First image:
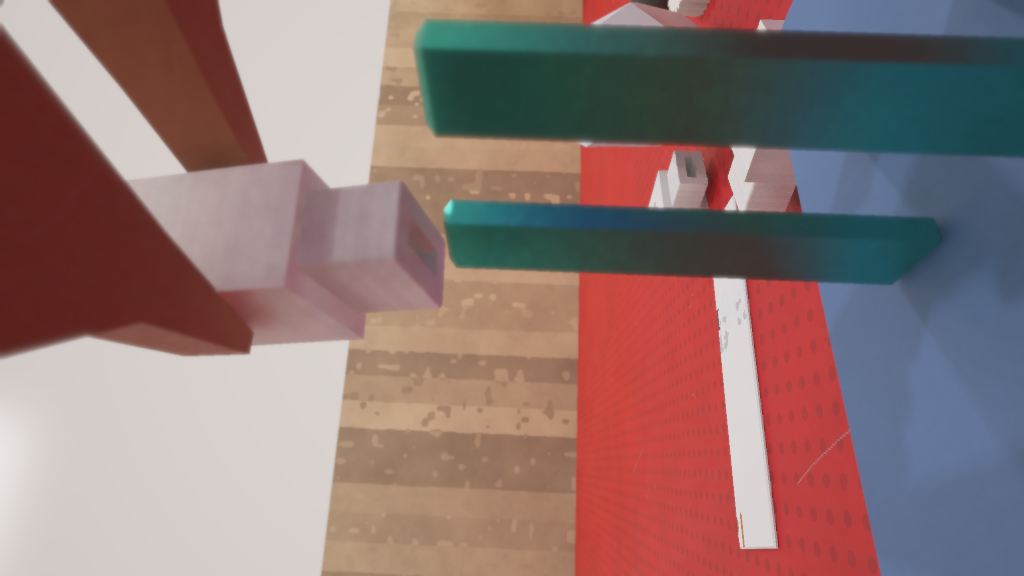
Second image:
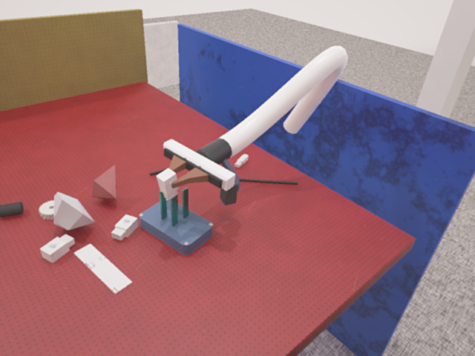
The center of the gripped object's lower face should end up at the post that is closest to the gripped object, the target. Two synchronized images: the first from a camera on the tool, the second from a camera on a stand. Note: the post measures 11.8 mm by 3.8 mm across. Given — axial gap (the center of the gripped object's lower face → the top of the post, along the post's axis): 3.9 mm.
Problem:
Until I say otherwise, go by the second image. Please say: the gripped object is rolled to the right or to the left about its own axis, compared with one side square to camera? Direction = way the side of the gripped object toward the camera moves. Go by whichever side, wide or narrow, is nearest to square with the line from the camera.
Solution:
Right
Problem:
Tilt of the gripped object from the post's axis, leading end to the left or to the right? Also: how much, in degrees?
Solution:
7.7° right
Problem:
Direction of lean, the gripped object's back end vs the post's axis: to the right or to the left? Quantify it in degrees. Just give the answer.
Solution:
7.7° left
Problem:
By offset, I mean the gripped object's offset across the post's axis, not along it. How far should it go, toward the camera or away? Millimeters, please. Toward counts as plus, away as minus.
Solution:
-2.8 mm
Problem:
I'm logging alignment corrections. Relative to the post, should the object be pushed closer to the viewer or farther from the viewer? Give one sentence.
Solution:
It should be pushed farther from the viewer.
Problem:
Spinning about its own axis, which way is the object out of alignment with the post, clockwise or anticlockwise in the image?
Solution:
It's out clockwise.
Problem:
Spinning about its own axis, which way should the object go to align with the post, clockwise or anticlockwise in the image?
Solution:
It should go anticlockwise.
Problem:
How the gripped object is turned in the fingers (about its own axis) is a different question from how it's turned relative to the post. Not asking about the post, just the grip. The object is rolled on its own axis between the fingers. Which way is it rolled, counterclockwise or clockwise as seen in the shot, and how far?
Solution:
Clockwise, 5.9°
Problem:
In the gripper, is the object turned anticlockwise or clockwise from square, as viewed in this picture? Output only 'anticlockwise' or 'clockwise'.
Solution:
clockwise
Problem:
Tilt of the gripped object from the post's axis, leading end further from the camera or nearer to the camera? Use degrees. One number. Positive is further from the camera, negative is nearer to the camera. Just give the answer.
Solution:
8.8
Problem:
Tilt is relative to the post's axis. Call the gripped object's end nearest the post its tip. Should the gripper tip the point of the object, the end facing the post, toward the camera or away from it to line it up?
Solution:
Toward the camera
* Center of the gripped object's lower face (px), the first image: (424, 248)
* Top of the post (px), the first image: (447, 235)
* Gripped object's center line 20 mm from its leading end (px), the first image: (299, 259)
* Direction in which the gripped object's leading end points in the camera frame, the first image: [0.98, -0.07, -0.19]
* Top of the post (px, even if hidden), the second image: (173, 196)
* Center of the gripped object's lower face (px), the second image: (171, 195)
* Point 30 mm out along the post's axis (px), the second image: (172, 181)
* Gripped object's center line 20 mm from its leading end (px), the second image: (169, 186)
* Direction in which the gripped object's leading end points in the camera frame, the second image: [0.05, 0.72, 0.70]
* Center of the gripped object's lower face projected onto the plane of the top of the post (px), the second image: (171, 197)
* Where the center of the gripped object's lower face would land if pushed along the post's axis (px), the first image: (450, 249)
